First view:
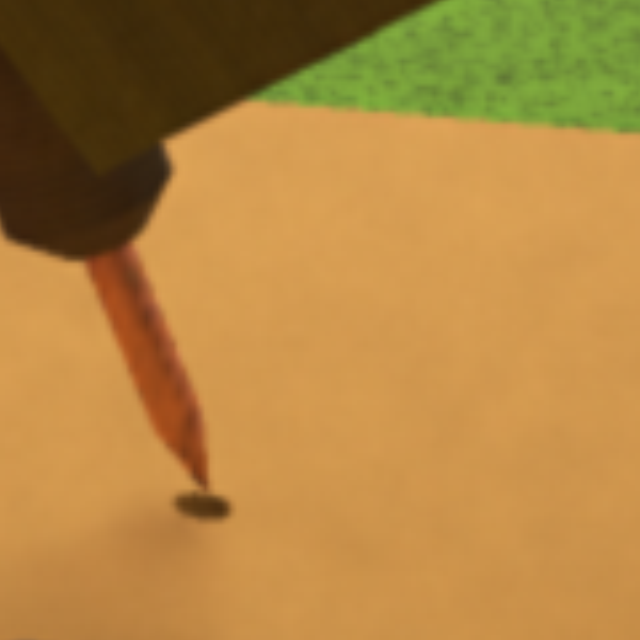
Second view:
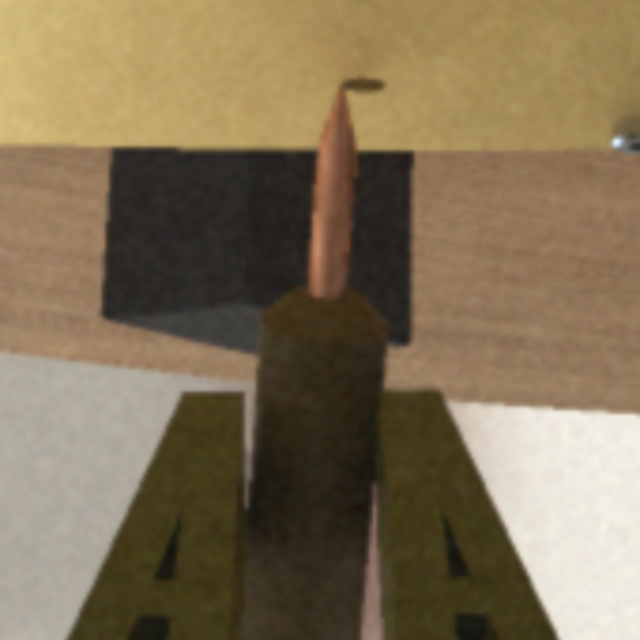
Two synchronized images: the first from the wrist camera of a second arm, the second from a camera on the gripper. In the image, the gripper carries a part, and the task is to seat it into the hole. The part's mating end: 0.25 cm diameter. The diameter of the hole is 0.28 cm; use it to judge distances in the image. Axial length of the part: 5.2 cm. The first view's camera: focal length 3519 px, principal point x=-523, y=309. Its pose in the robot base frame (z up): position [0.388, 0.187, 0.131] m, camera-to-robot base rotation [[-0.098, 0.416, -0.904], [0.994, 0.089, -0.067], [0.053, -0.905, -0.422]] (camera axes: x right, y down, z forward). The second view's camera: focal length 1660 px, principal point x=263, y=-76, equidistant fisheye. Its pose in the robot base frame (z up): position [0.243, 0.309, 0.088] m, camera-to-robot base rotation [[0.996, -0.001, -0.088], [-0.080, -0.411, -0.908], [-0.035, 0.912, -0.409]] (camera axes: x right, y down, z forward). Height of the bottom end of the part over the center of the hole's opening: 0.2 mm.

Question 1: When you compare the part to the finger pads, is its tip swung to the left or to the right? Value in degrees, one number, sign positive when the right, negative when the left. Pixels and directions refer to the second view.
4
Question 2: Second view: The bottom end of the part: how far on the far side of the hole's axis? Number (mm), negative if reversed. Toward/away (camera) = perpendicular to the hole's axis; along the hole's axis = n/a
0
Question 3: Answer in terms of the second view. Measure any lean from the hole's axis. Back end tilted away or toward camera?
away
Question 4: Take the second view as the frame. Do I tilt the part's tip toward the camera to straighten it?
No.
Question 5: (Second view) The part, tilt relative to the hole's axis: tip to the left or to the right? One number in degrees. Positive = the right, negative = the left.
3
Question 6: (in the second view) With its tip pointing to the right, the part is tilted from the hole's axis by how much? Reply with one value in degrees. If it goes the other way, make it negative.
3
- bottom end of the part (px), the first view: x=205, y=488
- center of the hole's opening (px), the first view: x=203, y=506
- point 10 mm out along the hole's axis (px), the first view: x=233, y=311
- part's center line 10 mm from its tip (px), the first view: x=129, y=303
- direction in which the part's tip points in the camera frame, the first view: [0.41, 0.87, 0.28]
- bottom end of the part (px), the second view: x=341, y=87
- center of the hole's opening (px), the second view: x=363, y=85
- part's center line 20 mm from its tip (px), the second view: x=319, y=389
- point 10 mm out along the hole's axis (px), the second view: x=361, y=240
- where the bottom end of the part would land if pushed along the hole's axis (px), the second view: x=341, y=83
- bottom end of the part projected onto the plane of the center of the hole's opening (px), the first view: x=205, y=492
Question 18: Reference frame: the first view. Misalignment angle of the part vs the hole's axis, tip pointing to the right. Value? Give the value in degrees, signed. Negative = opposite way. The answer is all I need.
28
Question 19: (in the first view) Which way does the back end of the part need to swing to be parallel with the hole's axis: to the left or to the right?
right
